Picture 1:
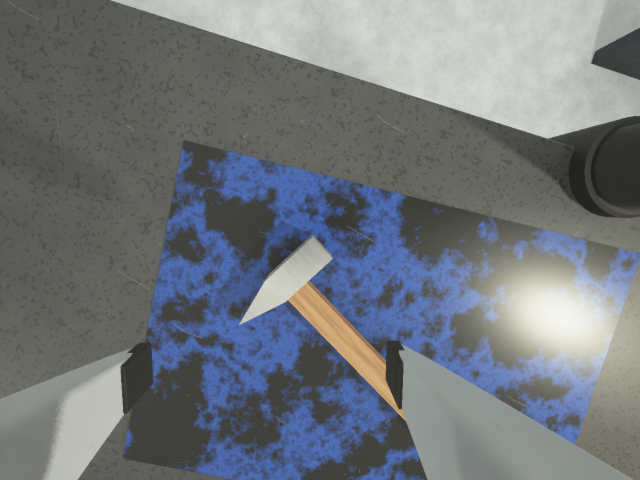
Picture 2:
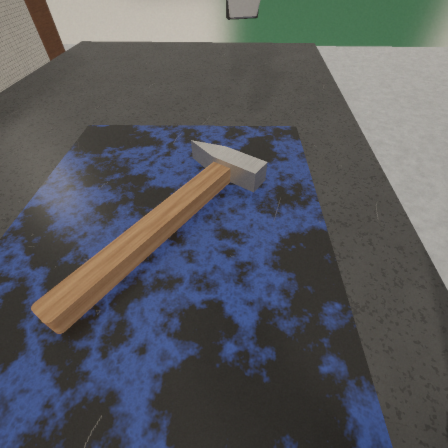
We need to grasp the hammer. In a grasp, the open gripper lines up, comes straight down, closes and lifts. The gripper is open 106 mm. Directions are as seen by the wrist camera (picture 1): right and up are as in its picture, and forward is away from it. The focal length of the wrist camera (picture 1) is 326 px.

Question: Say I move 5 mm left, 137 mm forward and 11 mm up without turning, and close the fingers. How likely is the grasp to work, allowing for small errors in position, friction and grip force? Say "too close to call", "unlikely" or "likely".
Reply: too close to call

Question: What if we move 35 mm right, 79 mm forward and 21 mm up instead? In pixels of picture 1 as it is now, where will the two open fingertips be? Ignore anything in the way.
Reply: (261, 290) and (412, 289)

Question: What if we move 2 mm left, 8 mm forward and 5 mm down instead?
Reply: (157, 367) and (378, 365)

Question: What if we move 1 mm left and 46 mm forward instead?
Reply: (190, 333) and (368, 332)
